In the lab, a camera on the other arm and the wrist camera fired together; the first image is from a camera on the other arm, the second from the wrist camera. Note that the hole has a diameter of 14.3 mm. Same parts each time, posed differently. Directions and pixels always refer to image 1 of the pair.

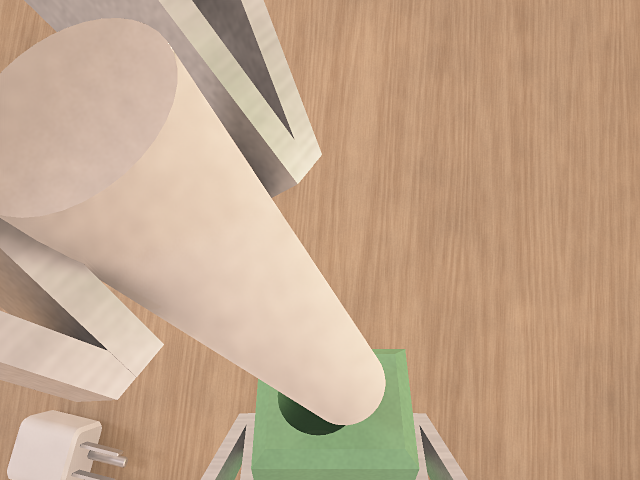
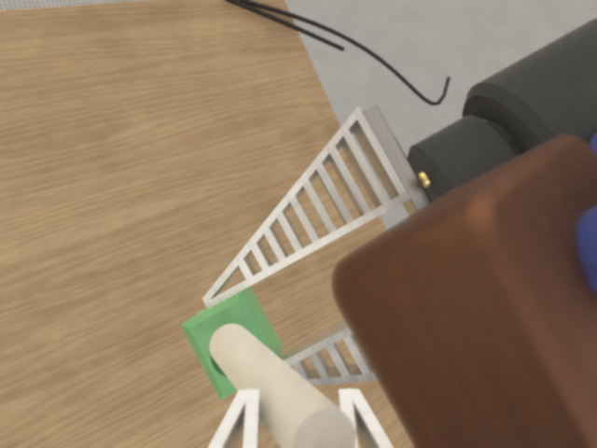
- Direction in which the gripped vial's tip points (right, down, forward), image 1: [0.26, 0.44, 0.86]

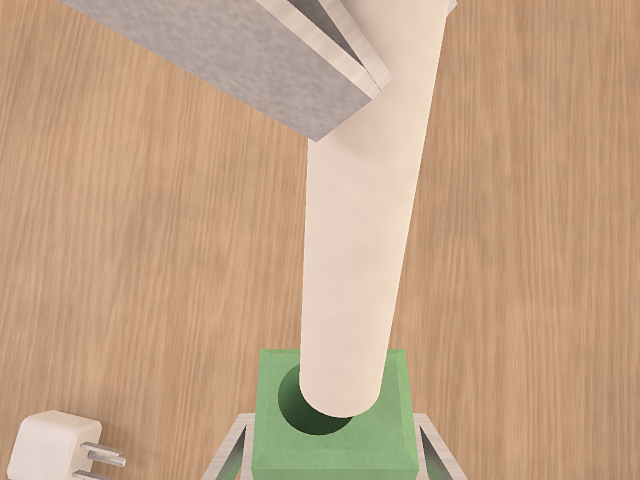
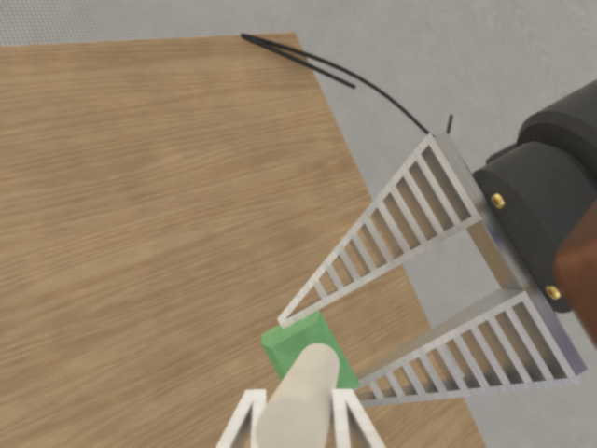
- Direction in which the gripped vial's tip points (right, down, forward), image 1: [-0.04, 0.79, 0.61]

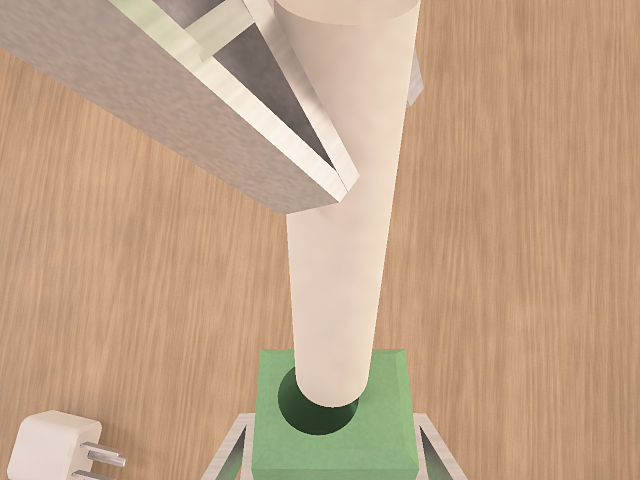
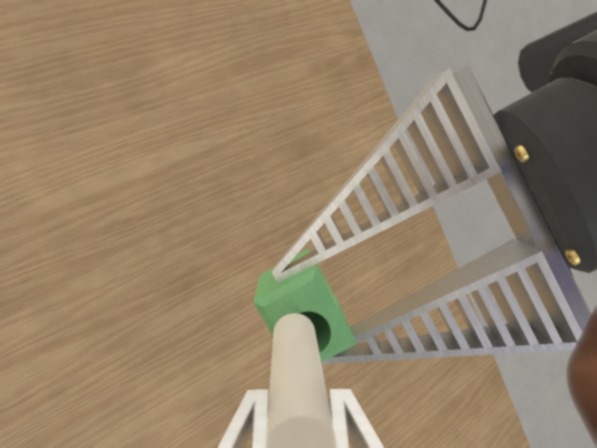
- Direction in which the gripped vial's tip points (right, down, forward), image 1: [0.00, 0.67, 0.74]

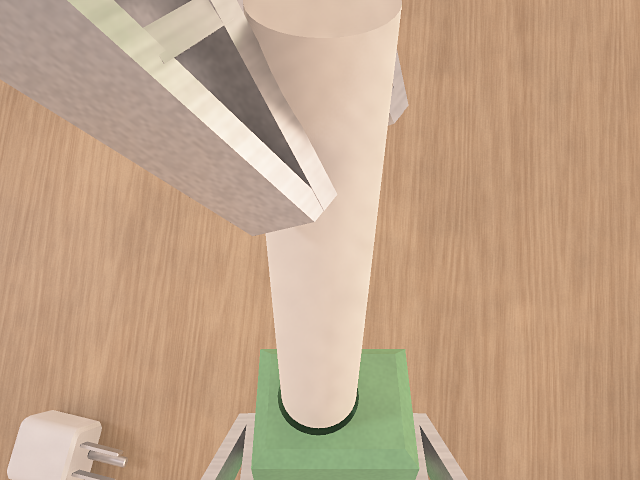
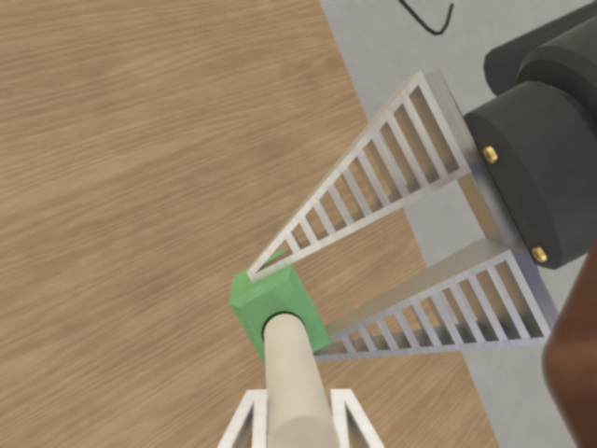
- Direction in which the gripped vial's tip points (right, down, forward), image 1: [0.00, 0.67, 0.74]
